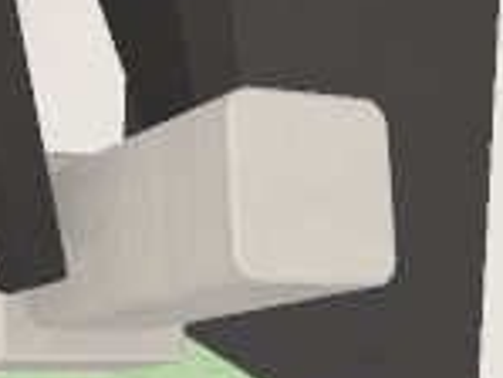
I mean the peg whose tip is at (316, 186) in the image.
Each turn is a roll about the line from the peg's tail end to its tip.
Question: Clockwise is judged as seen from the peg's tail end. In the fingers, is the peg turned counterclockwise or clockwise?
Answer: counterclockwise
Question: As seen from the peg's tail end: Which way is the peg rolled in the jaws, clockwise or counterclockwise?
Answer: counterclockwise
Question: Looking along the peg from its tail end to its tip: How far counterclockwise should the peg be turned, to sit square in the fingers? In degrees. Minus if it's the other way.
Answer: -15
